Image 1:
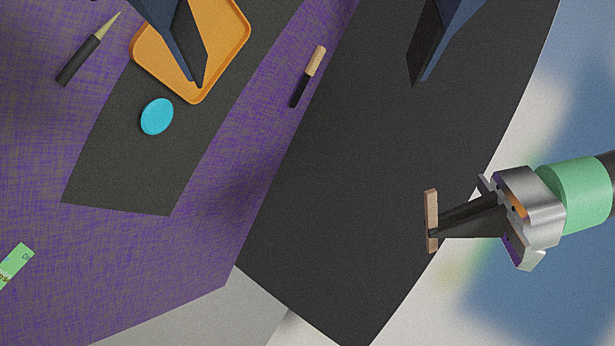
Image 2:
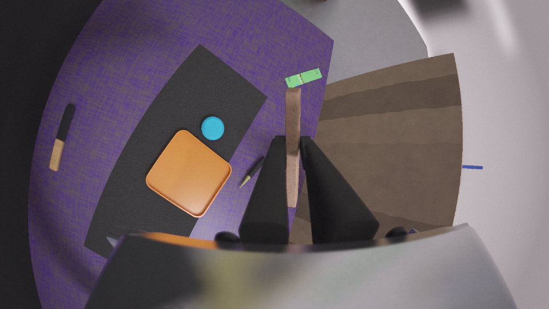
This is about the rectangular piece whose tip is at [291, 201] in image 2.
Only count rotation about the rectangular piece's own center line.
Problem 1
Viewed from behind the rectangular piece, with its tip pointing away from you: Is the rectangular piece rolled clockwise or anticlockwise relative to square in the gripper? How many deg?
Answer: 12.1° clockwise
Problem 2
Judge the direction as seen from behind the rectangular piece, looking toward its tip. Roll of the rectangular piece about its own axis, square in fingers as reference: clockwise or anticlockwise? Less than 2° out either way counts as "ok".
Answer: clockwise
